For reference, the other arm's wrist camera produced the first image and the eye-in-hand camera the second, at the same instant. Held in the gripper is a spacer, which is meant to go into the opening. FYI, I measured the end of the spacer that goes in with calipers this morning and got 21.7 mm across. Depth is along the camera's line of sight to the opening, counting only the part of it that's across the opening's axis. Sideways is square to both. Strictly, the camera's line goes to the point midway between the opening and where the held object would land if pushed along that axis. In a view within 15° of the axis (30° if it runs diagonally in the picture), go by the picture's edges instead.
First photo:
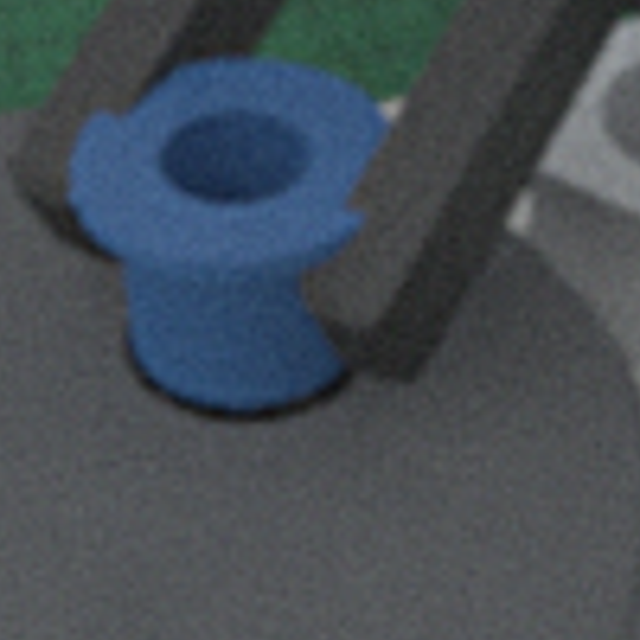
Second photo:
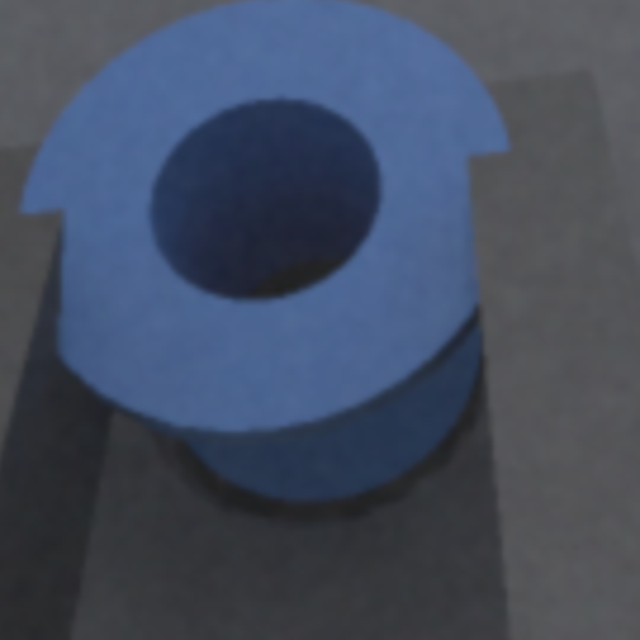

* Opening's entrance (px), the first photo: (251, 333)
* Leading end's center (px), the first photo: (246, 325)
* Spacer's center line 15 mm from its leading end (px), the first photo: (238, 203)
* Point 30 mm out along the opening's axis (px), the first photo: (233, 78)
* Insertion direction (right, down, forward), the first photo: [0.02, 0.72, 0.69]
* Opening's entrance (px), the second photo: (317, 355)
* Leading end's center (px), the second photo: (322, 347)
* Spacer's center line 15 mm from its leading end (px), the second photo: (282, 240)
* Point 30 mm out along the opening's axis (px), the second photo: (228, 117)
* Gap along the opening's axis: 0.9 mm
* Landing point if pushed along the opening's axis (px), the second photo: (324, 352)
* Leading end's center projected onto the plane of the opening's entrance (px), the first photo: (246, 332)
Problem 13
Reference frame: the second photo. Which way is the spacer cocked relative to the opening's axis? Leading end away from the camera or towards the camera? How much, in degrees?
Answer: 0.0°
